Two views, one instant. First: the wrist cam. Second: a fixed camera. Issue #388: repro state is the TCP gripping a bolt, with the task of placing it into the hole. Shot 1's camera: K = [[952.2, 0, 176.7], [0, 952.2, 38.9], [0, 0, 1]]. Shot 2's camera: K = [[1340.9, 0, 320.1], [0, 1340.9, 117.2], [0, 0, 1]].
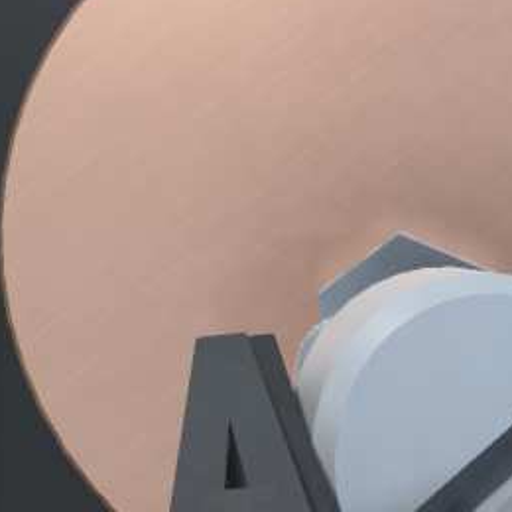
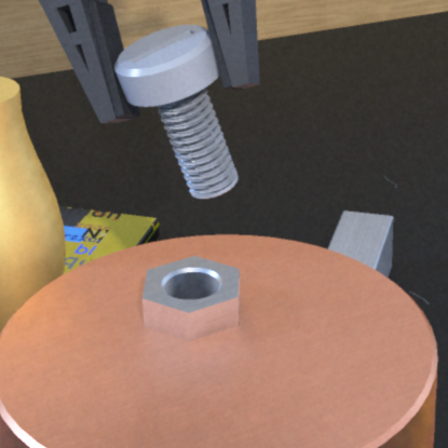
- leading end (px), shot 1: [352, 373]
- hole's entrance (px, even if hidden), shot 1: [415, 339]
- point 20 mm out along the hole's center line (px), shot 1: [420, 375]
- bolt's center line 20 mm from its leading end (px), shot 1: [416, 414]
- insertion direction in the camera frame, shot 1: [0.22, 0.12, 0.97]
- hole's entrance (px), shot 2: [191, 283]
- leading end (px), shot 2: [214, 185]
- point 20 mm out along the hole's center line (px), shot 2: [188, 209]
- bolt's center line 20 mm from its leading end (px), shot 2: [186, 110]
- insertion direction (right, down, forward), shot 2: [0.00, 0.91, 0.42]
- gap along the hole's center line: 27.5 mm
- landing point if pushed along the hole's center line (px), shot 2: [218, 287]
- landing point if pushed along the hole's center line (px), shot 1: [361, 326]
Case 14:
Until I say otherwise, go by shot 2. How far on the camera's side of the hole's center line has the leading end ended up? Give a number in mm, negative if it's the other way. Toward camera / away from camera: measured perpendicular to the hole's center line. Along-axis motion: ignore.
2.6
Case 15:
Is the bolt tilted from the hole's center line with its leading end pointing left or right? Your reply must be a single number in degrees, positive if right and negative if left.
17
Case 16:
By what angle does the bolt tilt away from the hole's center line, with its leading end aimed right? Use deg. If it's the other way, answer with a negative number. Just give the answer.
17
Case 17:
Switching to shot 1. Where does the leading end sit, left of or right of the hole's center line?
left
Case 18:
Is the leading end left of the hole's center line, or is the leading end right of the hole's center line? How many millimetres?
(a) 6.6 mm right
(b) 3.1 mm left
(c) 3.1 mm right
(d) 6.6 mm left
d
